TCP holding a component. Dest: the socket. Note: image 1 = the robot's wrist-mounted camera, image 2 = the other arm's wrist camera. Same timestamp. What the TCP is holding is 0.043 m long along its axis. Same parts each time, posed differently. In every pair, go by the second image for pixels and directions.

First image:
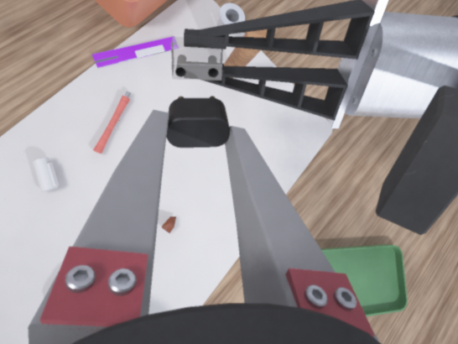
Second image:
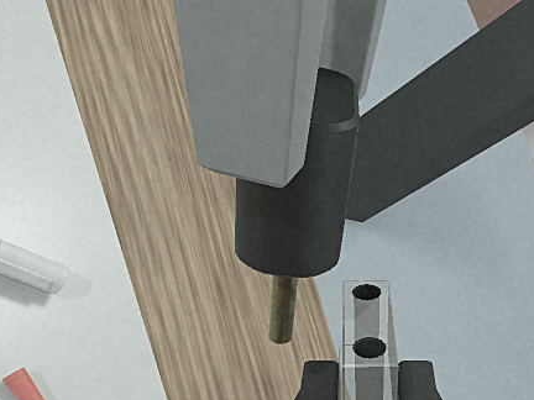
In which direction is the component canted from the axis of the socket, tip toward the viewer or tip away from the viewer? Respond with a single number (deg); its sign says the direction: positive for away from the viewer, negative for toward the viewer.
2.2
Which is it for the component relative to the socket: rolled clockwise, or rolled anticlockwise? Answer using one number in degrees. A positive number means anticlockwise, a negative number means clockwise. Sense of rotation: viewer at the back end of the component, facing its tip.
0.4
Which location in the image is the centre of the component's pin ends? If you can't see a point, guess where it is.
(284, 307)
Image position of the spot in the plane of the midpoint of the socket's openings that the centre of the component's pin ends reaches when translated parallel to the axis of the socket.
(285, 318)
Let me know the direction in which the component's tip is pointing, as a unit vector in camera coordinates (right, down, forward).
[-0.15, 0.81, 0.57]

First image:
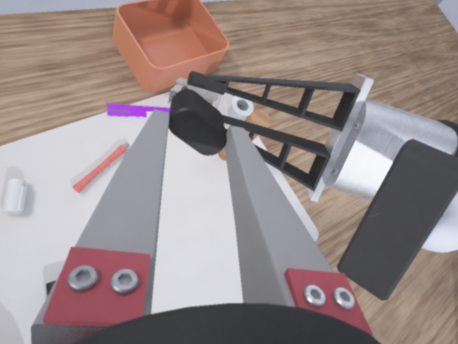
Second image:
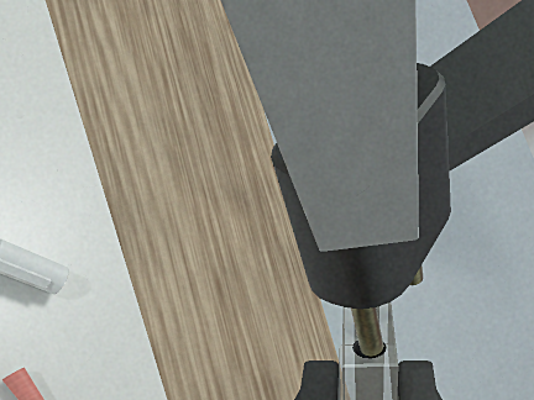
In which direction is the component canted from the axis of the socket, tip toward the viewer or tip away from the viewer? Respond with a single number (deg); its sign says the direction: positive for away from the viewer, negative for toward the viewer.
12.4
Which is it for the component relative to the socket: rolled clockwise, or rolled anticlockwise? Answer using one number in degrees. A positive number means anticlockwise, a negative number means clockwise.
-28.9
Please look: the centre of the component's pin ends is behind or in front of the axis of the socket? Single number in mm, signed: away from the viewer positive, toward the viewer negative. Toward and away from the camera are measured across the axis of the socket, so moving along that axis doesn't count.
-2.5
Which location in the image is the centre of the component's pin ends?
(393, 312)
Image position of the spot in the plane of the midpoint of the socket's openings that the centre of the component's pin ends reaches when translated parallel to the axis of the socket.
(393, 325)
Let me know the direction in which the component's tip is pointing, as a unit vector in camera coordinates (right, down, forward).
[0.14, 0.69, 0.71]

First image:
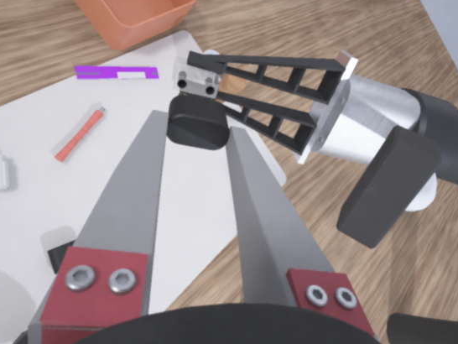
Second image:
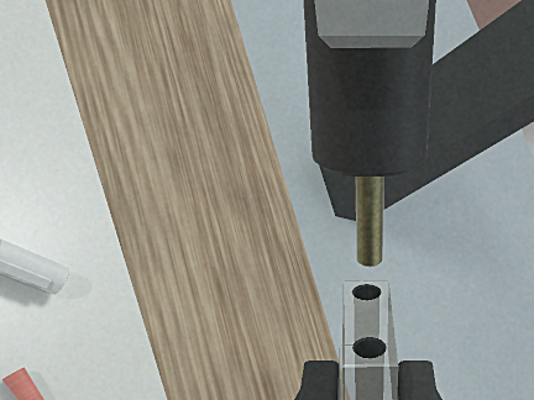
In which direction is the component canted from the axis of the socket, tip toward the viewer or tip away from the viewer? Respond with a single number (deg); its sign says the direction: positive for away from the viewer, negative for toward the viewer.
0.0
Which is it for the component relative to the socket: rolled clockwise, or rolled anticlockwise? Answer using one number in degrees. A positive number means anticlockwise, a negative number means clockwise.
0.0
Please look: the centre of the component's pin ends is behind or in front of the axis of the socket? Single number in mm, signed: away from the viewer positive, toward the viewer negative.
0.0
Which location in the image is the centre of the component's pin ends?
(368, 235)
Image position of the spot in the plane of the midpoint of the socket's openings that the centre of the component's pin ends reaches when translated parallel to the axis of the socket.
(367, 317)
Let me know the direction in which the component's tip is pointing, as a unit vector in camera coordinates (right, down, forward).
[0.00, 0.83, 0.55]

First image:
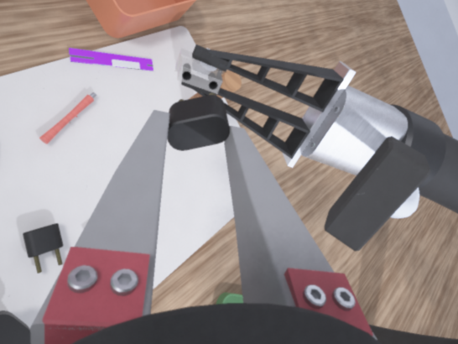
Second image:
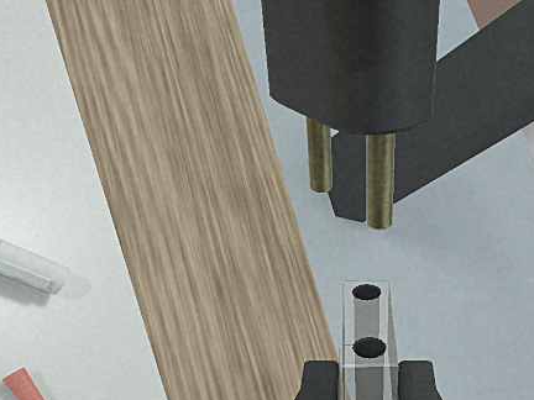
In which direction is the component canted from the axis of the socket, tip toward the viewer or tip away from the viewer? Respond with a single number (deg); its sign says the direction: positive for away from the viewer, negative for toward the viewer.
-0.2
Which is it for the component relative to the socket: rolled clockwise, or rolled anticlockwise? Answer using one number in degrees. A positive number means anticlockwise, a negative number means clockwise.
33.3
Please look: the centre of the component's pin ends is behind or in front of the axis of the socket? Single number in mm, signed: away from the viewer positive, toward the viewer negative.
1.7
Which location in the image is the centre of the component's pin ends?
(348, 206)
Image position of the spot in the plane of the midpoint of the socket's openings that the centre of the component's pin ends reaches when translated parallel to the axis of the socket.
(350, 313)
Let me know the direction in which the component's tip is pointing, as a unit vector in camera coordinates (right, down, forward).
[0.00, 0.83, 0.55]

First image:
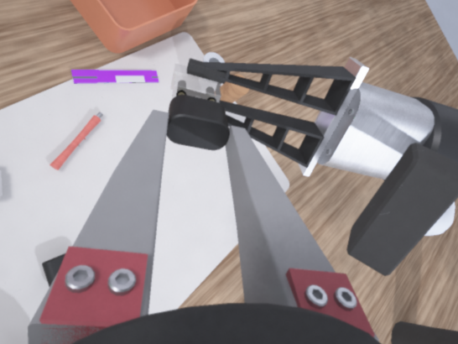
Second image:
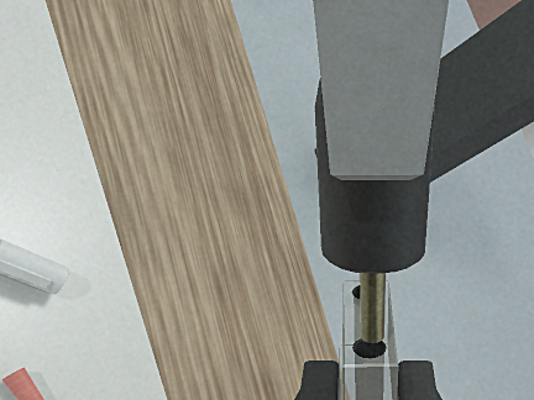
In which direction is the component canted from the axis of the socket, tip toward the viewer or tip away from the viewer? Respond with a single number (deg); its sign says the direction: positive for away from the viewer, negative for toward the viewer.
0.2
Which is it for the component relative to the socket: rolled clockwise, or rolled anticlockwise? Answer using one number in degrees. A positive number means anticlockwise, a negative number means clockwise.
0.0
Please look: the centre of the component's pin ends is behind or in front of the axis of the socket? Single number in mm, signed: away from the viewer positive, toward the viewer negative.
0.0
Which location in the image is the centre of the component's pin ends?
(370, 308)
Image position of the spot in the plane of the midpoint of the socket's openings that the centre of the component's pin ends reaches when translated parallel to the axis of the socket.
(370, 317)
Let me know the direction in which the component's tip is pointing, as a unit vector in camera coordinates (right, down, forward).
[-0.01, 0.83, 0.56]

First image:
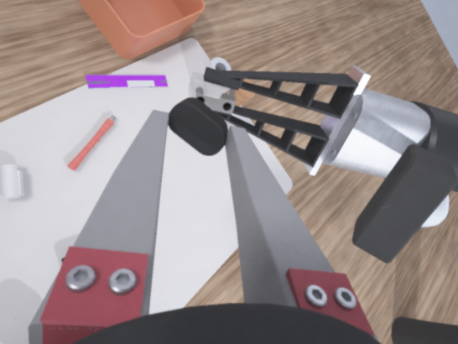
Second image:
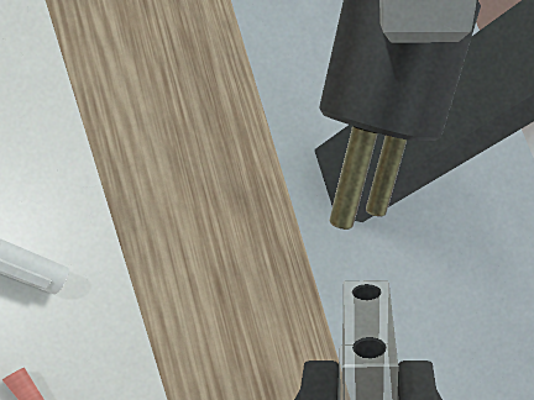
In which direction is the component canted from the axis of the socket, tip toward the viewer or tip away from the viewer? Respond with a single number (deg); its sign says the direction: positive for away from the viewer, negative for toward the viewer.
-13.0
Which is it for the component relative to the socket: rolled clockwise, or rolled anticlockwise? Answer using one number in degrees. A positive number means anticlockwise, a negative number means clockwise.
-23.7
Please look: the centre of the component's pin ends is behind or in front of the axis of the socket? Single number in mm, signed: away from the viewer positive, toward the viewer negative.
6.2
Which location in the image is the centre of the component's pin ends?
(359, 219)
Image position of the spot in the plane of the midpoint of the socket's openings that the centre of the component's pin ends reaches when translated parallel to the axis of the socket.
(359, 300)
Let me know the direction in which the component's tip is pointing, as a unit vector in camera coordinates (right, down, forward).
[-0.26, 0.90, 0.34]
